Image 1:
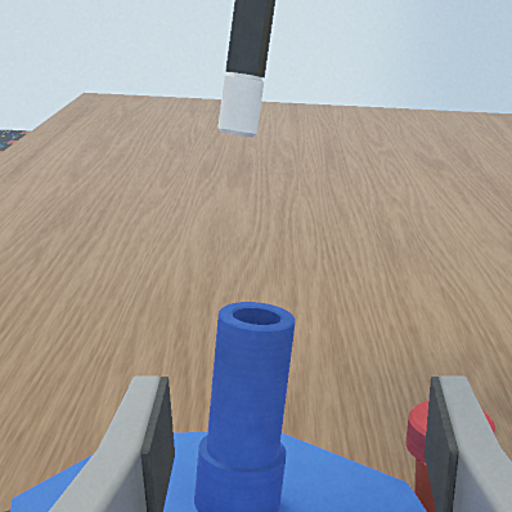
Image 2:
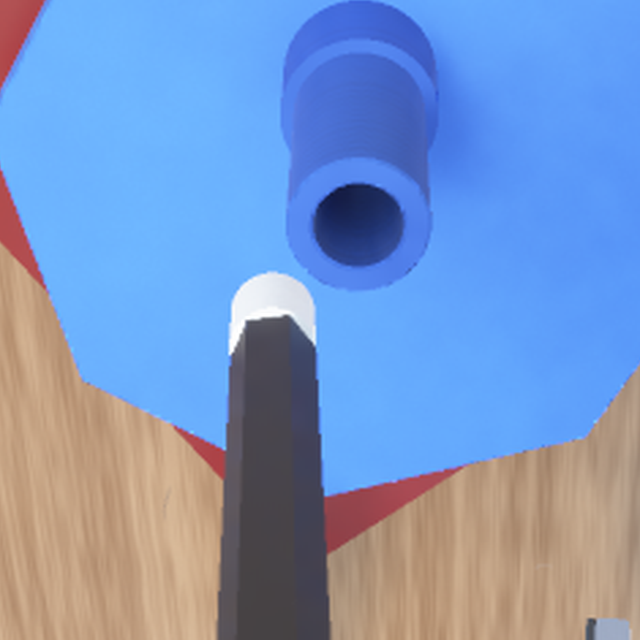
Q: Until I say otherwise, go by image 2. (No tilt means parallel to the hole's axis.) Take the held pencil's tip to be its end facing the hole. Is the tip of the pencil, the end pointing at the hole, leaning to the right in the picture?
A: No
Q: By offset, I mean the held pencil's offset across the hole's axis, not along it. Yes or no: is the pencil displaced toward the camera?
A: Yes
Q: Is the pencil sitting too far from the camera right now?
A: No
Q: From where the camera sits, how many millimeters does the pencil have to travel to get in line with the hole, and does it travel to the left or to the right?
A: 10 mm, to the right
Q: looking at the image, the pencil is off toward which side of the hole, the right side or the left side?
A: the left side
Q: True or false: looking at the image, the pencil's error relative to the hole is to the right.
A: False
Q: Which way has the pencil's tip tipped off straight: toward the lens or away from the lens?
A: Away from the lens, by 8°.
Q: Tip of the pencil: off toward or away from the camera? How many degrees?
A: Away, 8°
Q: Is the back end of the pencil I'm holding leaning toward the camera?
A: Yes.
